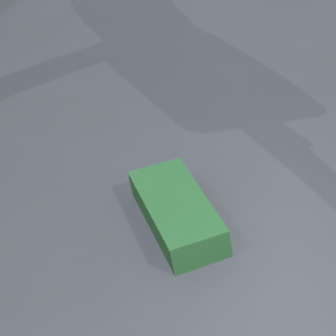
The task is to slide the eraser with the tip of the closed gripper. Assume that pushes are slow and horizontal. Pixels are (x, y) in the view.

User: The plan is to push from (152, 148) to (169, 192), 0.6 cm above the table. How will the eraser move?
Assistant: It slides along with almost no turn.

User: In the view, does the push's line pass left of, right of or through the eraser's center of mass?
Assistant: Through it

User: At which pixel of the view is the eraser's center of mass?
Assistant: (177, 212)
